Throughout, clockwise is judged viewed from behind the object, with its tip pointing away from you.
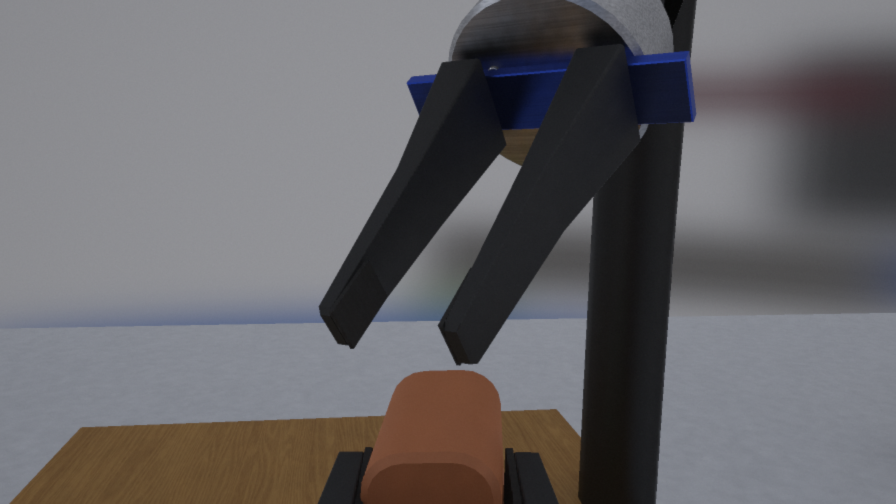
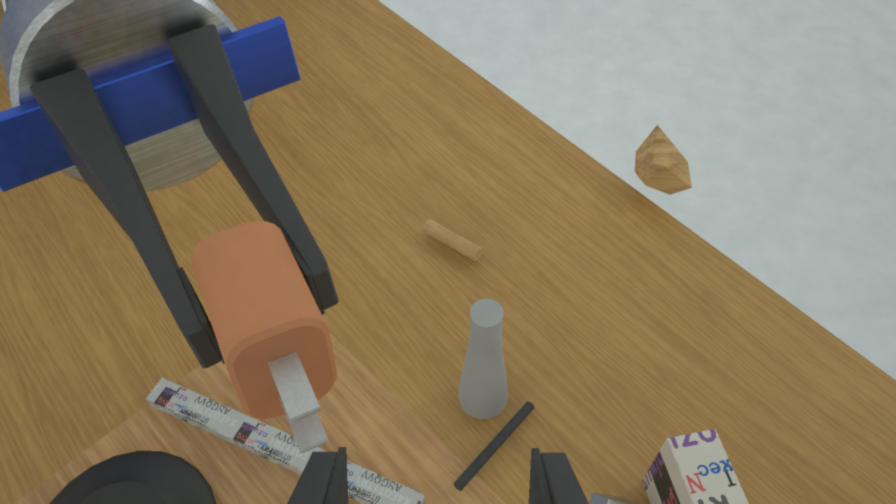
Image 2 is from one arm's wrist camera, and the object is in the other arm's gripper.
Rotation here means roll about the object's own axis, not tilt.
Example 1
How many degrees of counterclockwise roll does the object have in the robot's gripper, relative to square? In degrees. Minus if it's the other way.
+4
